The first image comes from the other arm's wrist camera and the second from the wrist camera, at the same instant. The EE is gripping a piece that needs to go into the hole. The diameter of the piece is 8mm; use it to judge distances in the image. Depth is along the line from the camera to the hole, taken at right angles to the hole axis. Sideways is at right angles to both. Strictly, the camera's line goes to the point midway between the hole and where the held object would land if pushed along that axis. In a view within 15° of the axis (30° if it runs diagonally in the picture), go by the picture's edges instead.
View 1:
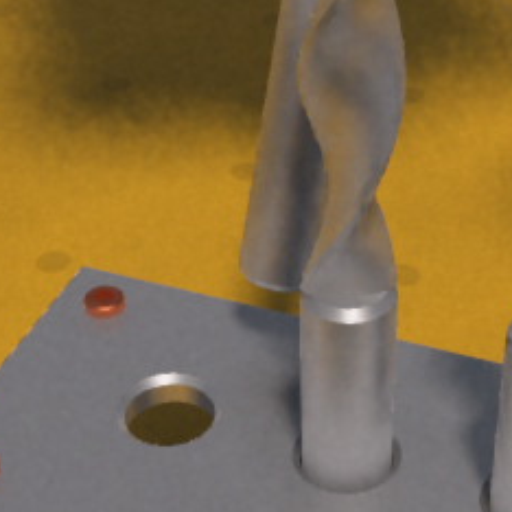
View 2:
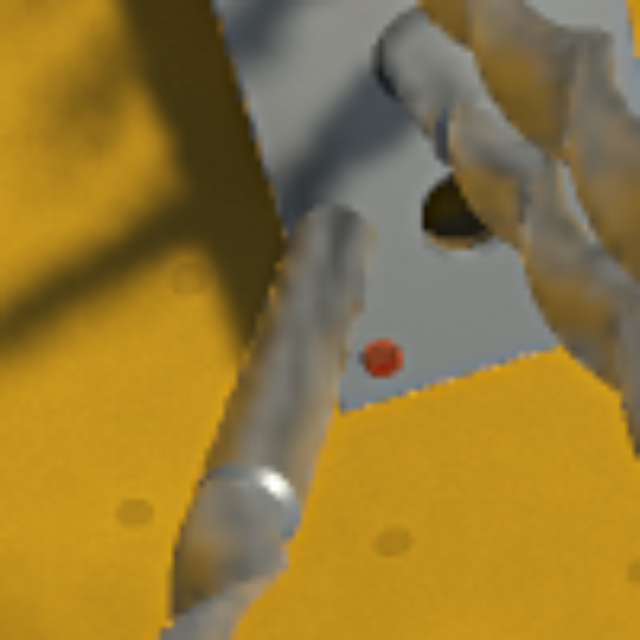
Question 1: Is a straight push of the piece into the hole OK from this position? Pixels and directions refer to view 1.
No. Swing the piece's tail end 12 deg left and 17 deg towards the camera, pivoting on its leading end. Move the piece 10.8 mm left and 9.3 mm towards the camera. Then guide it straight in.
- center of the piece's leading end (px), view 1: [278, 279]
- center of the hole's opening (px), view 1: [169, 408]
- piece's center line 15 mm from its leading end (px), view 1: [305, 127]
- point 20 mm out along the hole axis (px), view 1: [153, 233]
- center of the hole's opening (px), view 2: [466, 215]
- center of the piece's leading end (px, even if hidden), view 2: [335, 240]
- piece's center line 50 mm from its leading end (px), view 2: [224, 572]
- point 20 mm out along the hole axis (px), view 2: [528, 312]
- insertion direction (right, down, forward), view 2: [0.00, -0.48, 0.88]
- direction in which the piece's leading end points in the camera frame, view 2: [0.34, -0.50, 0.80]
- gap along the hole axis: 7.2 mm
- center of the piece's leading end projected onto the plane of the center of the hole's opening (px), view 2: [320, 207]
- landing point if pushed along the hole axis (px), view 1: [280, 336]
